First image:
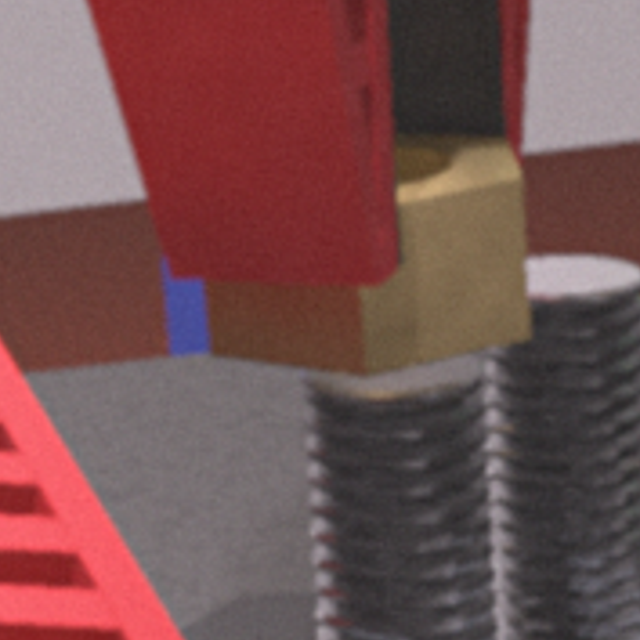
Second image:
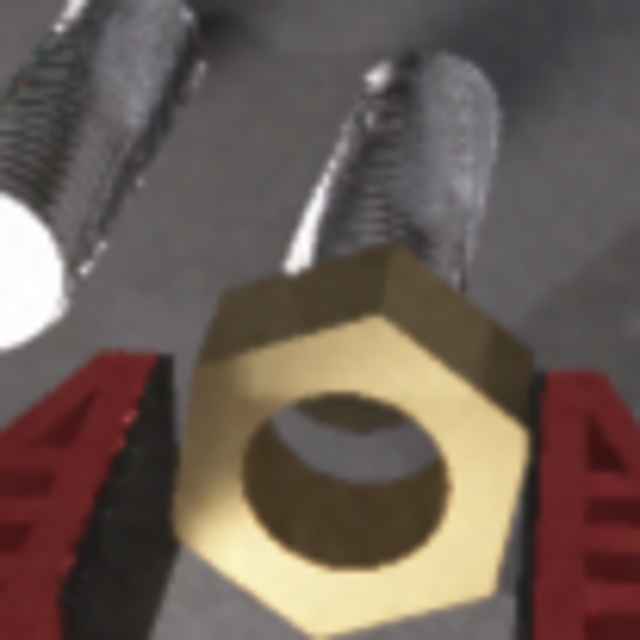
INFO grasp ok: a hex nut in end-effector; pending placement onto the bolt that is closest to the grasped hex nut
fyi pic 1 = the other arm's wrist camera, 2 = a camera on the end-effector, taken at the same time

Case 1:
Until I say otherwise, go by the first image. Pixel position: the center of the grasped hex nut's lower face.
[365, 322]
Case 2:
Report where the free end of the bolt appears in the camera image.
[390, 364]
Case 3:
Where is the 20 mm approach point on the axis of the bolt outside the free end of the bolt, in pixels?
[376, 139]
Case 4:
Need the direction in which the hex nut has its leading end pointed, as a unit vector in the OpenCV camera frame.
[0.14, 0.96, 0.23]
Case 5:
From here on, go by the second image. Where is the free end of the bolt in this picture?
[353, 357]
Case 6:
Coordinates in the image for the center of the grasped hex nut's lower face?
[364, 397]
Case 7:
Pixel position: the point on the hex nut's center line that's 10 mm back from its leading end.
[351, 460]
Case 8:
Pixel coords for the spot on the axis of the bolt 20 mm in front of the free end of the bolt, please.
[315, 481]
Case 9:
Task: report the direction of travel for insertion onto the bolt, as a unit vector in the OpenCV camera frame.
[0.10, -0.49, 0.87]
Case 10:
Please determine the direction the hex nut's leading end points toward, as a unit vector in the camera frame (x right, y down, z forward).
[0.06, -0.49, 0.87]
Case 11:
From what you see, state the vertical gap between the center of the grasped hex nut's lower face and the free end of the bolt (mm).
4.2
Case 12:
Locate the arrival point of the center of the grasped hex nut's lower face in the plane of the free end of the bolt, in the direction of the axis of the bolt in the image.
[371, 373]
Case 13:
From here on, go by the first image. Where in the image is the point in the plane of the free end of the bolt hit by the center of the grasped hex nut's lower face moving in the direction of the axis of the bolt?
[368, 368]
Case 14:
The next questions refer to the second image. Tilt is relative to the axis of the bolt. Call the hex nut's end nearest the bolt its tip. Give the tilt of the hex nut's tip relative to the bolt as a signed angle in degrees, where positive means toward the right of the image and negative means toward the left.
-2°
